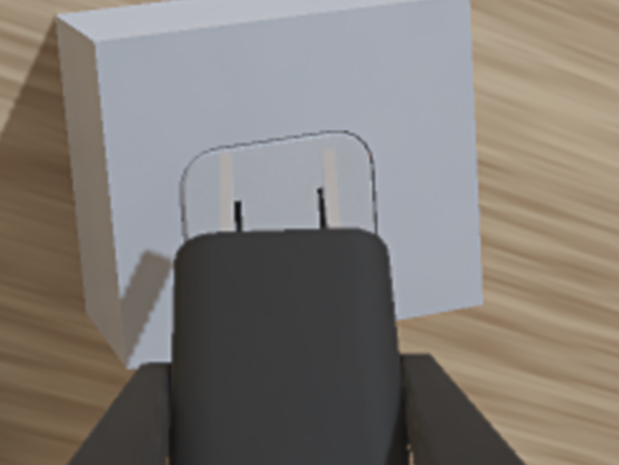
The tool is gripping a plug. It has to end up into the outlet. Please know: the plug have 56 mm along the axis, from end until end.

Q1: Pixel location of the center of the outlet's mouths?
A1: (281, 218)
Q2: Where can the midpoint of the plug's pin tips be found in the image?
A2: (277, 167)
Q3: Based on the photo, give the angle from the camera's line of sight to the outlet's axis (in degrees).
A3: 23.7
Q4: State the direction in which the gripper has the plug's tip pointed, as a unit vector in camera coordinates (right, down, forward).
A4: [-0.01, -0.68, 0.73]
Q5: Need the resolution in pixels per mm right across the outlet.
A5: 7.1
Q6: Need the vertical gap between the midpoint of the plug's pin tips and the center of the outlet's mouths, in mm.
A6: 11.4
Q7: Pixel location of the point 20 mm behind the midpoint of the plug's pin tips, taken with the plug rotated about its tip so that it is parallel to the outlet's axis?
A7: (333, 205)
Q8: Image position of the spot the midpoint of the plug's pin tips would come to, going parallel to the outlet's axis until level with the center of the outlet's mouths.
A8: (250, 149)
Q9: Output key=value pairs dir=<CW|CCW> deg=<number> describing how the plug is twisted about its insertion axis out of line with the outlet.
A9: dir=CCW deg=2.6
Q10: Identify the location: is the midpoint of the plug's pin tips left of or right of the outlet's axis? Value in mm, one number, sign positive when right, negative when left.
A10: -4.3
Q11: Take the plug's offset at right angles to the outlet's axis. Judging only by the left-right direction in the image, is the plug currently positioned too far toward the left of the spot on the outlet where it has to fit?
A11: Yes
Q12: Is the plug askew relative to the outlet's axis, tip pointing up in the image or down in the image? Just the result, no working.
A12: up
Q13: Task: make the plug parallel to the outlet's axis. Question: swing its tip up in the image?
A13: no
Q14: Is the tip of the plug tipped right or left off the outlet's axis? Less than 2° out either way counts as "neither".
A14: right
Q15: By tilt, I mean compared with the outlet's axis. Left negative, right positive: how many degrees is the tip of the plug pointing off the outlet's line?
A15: 14.4°
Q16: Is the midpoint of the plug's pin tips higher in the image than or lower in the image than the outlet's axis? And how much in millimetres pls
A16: 9.8 mm higher
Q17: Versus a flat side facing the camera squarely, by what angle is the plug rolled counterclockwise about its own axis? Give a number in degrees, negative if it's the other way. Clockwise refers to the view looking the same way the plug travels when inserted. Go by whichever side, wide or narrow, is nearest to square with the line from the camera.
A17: -0.1
